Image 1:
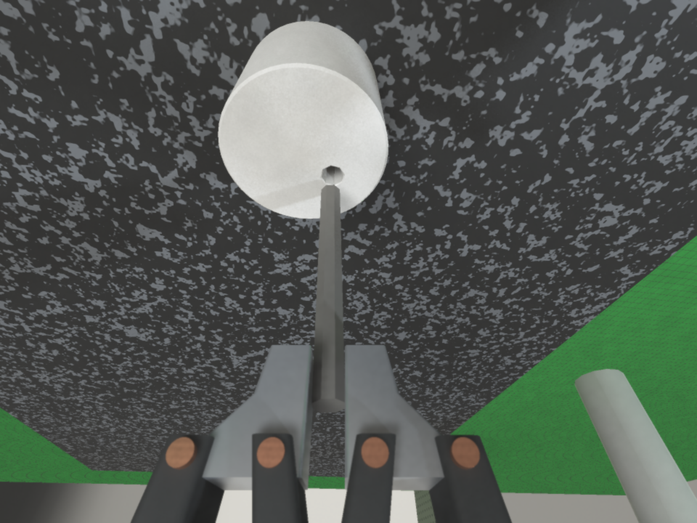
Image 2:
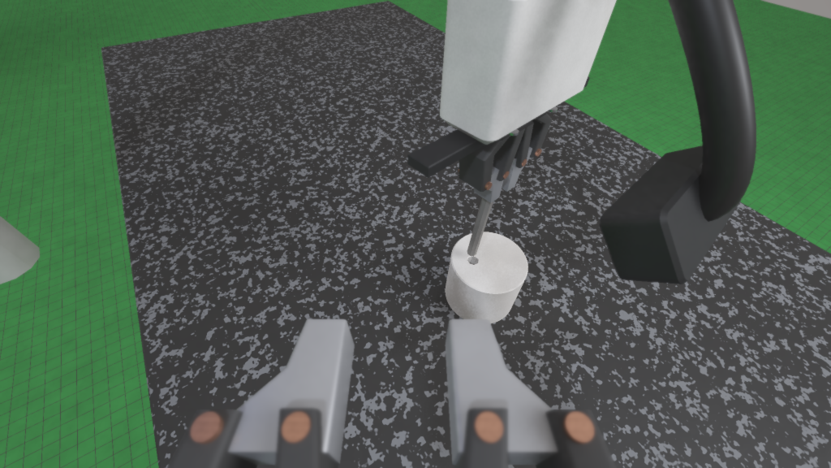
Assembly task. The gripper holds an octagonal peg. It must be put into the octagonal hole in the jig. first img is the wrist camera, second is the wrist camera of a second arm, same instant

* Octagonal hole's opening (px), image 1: [332, 176]
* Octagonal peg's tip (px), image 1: [330, 192]
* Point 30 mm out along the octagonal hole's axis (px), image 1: [331, 227]
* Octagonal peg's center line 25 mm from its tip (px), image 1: [330, 234]
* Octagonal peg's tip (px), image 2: [471, 252]
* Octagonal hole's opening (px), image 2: [472, 260]
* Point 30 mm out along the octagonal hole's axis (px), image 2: [479, 235]
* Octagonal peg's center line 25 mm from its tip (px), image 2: [477, 232]
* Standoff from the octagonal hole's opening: 0.62 cm
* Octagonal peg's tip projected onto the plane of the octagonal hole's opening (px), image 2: [470, 257]
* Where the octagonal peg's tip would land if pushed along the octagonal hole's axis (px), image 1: [330, 183]

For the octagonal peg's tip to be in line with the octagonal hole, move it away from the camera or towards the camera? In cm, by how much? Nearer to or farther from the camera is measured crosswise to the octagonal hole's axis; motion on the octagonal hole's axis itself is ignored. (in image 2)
0.23 cm towards

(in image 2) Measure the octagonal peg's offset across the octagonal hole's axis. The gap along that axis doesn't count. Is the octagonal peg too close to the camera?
No.

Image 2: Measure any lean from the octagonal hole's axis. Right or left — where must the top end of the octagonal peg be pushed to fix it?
It must be pushed to the left.

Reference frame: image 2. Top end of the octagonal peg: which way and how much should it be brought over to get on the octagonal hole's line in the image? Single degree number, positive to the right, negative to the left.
-2°

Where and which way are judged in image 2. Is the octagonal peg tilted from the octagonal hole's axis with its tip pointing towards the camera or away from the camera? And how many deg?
2° away

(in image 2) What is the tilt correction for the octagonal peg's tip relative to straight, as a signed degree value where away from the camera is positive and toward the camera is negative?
-2°

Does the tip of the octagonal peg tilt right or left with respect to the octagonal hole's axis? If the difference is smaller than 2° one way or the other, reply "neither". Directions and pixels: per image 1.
neither

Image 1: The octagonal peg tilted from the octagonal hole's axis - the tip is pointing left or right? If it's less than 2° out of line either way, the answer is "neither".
neither
